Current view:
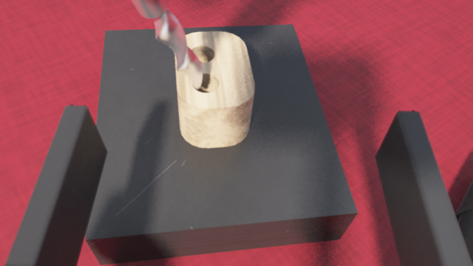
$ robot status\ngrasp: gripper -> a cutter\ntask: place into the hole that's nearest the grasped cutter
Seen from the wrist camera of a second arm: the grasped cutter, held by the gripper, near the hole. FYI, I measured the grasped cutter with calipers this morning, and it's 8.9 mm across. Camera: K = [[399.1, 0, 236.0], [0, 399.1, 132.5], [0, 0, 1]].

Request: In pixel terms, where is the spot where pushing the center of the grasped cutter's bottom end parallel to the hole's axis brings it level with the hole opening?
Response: (196, 81)
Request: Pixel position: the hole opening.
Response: (205, 83)
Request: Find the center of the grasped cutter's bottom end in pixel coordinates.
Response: (195, 79)
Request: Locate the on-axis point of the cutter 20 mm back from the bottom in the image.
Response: (182, 55)
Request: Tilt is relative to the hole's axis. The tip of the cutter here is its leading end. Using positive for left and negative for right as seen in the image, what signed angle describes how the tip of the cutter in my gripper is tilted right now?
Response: -13°
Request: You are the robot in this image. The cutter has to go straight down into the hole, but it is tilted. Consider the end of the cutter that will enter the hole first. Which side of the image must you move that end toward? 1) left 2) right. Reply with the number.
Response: 1
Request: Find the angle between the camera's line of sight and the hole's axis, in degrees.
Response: 44 degrees
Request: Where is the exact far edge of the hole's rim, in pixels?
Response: (205, 73)
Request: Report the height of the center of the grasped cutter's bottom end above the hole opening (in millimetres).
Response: 1.6 mm
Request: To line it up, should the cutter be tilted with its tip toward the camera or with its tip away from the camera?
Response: Tilt it 20° with its tip toward the camera.
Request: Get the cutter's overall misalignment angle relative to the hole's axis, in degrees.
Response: 24 degrees
